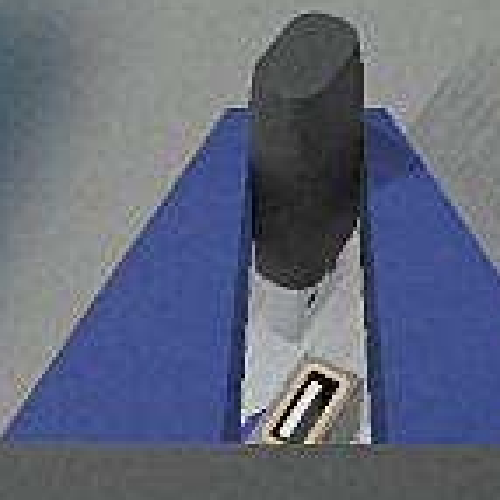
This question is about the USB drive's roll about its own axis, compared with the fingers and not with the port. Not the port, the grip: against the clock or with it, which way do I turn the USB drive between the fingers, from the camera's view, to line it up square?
against
